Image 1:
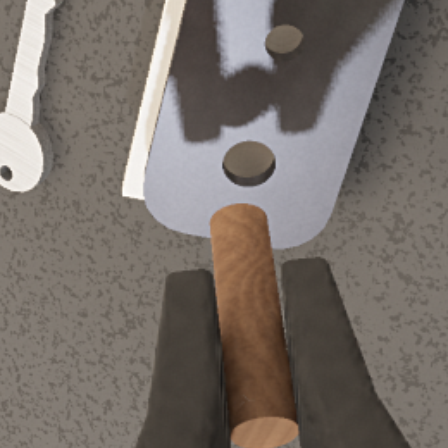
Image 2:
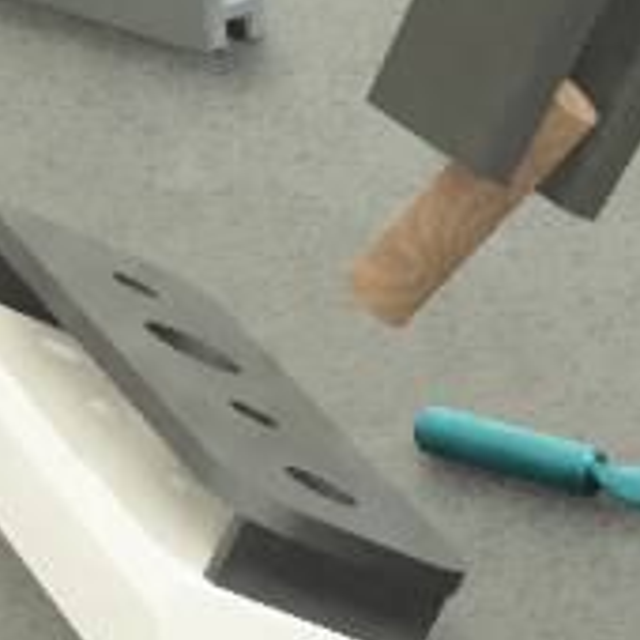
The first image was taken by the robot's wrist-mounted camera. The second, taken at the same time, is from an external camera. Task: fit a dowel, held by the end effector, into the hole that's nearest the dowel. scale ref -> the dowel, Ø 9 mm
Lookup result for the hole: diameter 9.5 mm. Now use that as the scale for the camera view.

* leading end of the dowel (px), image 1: (238, 221)
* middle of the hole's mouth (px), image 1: (249, 164)
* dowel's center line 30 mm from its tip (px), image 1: (261, 404)
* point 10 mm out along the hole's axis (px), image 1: (253, 194)
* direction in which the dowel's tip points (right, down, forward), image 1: [-0.08, -0.69, 0.72]
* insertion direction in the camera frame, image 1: [-0.03, -0.42, 0.91]
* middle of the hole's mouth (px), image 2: (320, 486)
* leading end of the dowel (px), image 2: (375, 299)
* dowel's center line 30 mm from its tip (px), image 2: (544, 119)
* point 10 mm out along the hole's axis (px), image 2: (360, 411)
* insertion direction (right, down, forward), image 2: [-0.48, 0.87, 0.14]
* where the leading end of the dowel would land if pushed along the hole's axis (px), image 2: (285, 467)
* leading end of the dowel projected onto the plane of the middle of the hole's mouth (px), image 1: (231, 148)

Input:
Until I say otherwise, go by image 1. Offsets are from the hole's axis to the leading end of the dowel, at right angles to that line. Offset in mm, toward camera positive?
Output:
4 mm

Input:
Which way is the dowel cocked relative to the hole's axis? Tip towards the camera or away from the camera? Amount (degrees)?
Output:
towards, 19.0 degrees

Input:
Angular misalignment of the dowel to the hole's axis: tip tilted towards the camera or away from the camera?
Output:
towards

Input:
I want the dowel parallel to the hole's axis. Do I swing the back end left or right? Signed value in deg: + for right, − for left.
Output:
-0.7

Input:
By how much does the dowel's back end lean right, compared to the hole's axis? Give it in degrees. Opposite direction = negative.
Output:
0.7

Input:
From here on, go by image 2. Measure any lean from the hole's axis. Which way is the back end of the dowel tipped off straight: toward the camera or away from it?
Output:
The back end is tipped toward the camera.

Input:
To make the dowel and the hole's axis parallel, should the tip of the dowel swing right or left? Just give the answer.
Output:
right

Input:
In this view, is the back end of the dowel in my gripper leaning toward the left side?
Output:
No
